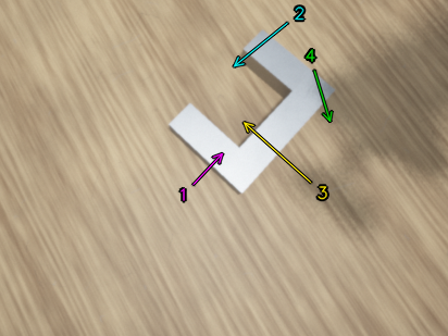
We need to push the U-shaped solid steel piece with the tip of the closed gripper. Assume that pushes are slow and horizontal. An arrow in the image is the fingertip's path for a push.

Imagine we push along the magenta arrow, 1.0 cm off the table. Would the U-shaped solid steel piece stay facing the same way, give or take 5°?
Yes.
